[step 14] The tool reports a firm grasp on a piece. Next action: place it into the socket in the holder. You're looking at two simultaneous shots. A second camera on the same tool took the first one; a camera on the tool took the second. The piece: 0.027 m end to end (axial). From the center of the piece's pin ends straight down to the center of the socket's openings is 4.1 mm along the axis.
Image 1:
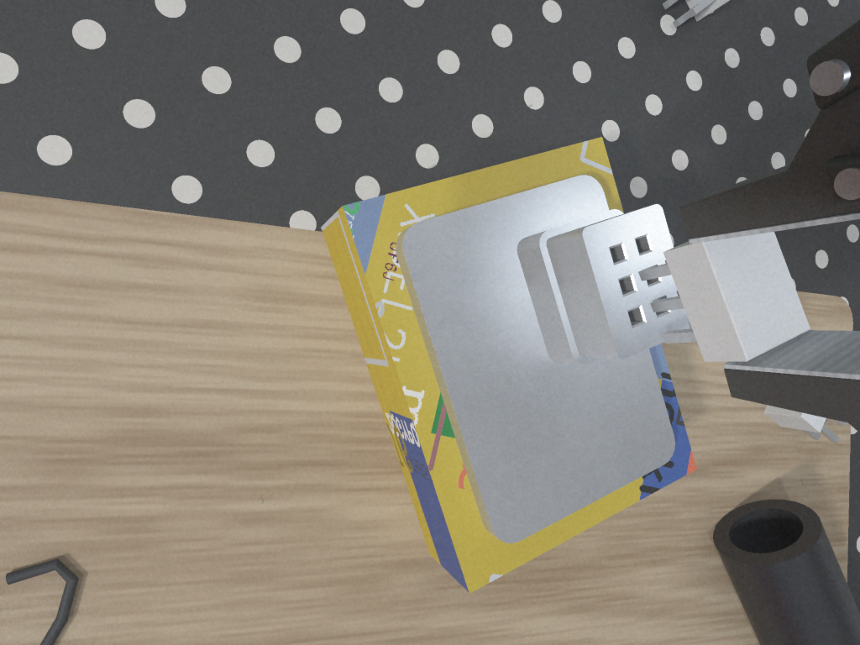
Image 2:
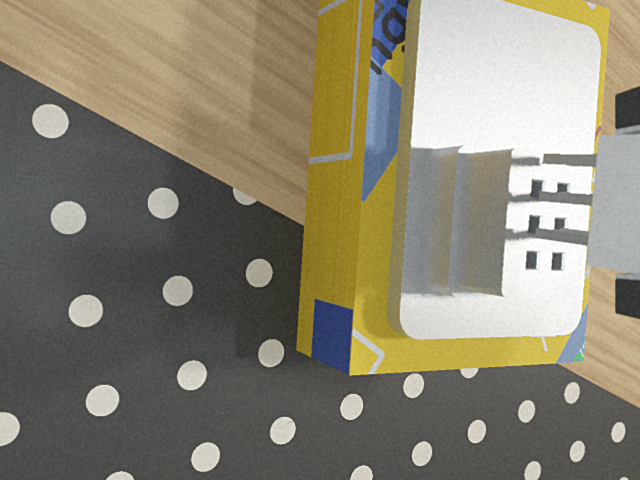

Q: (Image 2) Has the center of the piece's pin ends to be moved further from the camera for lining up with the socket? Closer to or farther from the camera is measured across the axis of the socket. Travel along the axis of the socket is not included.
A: yes
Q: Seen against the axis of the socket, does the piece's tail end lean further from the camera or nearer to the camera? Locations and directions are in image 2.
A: further
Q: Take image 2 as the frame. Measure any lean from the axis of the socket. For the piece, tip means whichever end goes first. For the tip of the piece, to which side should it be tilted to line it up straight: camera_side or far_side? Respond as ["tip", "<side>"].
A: ["tip", "far_side"]
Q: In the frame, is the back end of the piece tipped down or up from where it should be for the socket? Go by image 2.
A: down
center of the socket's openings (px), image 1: (640, 280)
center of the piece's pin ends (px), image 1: (668, 300)
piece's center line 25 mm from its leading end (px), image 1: (749, 287)
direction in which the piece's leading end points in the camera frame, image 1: [-0.26, 0.06, 0.96]
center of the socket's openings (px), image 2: (548, 225)
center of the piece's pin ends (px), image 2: (554, 196)
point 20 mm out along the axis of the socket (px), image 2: (626, 228)
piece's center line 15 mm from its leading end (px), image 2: (617, 201)
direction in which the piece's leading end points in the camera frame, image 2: [-0.53, -0.12, 0.84]
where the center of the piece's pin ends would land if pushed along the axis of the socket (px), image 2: (540, 197)
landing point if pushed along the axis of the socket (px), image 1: (656, 300)
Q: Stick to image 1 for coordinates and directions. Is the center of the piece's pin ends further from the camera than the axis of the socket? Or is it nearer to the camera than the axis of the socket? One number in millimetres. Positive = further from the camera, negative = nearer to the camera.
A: 4
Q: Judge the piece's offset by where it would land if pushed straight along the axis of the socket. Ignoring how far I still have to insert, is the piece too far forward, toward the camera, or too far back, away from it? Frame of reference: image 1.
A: It's too far back.
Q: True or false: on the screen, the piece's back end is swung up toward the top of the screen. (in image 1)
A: True
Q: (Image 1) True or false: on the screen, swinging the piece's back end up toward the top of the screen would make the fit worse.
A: True
